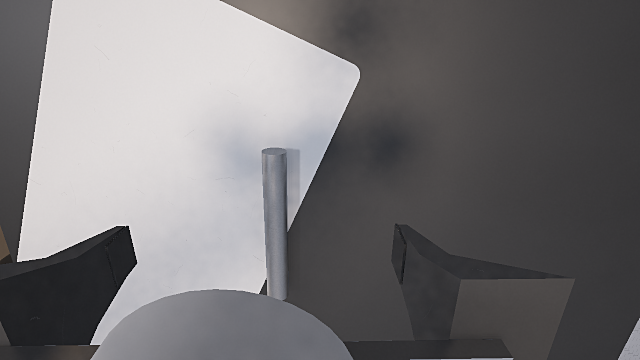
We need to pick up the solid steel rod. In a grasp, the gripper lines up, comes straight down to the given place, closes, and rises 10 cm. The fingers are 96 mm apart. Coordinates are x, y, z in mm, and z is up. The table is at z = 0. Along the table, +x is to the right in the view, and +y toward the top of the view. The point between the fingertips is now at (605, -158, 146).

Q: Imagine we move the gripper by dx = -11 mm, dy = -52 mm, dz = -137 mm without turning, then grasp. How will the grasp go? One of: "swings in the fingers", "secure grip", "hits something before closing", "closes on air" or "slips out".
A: secure grip

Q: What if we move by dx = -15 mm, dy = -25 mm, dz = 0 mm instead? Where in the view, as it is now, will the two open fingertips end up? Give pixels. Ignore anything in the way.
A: (107, 299) and (349, 296)

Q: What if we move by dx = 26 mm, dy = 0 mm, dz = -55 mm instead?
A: (234, 184) and (417, 184)
